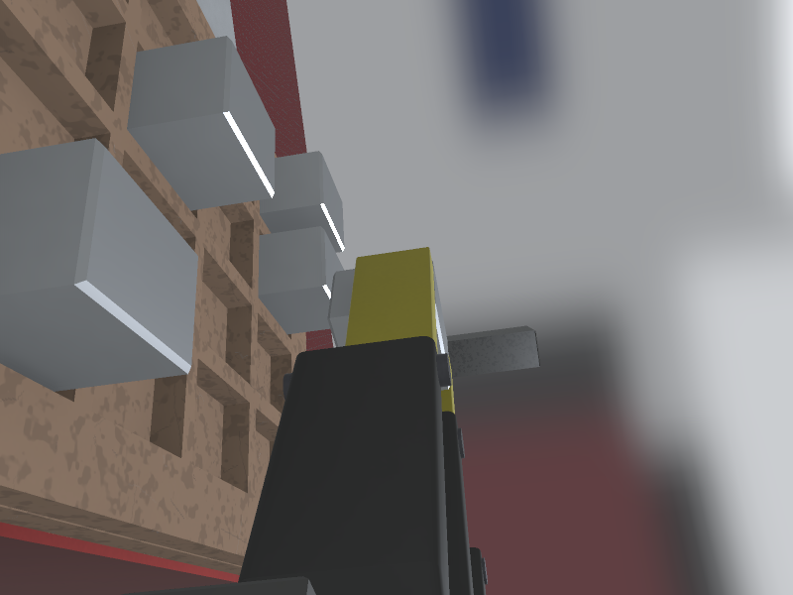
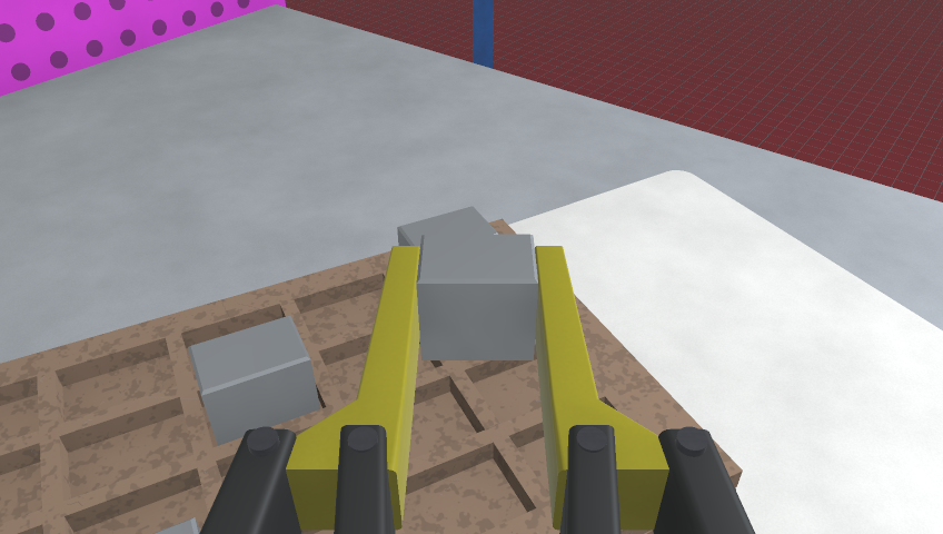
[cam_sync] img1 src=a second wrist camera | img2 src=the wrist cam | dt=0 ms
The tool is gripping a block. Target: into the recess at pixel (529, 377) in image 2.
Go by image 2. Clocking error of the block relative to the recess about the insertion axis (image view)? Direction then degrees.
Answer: CW 27 deg
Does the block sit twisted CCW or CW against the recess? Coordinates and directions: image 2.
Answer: It sits twisted 27° CW.
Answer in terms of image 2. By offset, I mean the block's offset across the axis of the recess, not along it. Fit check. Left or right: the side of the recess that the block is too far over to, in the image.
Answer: Left
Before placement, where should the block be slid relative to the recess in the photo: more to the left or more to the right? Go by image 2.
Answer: It should be slid more to the right.
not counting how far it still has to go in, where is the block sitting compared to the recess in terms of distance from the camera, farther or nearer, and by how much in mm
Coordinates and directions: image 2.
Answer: nearer, 7.1 mm
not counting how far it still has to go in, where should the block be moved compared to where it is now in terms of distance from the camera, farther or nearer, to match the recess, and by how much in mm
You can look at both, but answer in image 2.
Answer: farther, 7.1 mm
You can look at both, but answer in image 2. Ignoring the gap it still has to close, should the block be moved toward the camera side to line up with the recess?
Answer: No
